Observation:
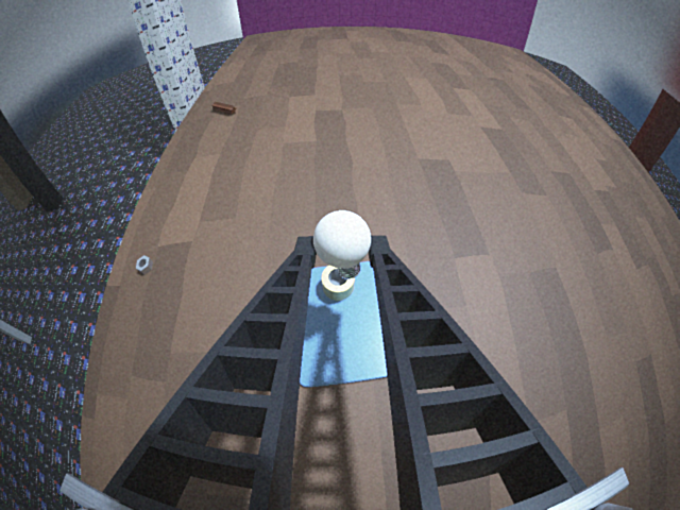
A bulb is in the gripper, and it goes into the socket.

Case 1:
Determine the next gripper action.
Tilt the bulb's back end 8 degrees right, pivoting on its leading end. Shift the bulb 6.5 mm left and 9.9 mm away from the camera. Then push it straight in.
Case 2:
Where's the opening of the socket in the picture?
x=338, y=276
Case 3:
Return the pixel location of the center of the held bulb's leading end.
x=349, y=269
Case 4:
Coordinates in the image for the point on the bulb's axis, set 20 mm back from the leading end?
x=344, y=248
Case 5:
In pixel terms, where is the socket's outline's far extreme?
x=338, y=268
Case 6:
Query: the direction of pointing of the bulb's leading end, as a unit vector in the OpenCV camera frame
[0.15, 0.53, 0.83]
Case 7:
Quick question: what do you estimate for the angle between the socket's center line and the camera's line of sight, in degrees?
28
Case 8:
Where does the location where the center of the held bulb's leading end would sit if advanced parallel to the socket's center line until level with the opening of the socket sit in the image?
x=348, y=291
